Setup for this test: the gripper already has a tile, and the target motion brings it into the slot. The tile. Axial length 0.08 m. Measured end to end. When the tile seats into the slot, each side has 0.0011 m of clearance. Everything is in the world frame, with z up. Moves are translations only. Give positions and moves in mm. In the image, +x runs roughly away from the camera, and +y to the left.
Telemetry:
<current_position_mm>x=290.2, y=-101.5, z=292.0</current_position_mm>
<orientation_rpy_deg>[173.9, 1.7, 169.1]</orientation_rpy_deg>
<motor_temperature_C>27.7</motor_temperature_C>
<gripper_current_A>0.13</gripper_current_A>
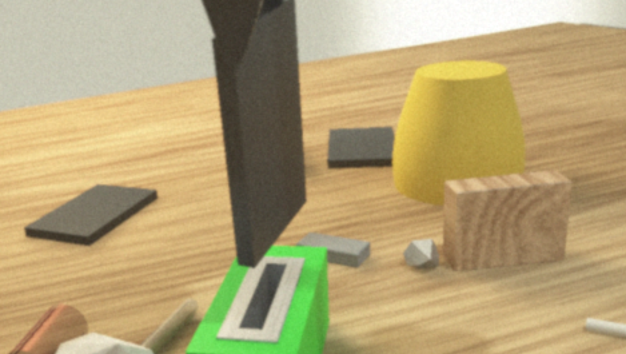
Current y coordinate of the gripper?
-101.5 mm

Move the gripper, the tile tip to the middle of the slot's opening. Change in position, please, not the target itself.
x=0.1, y=5.3, z=-25.9
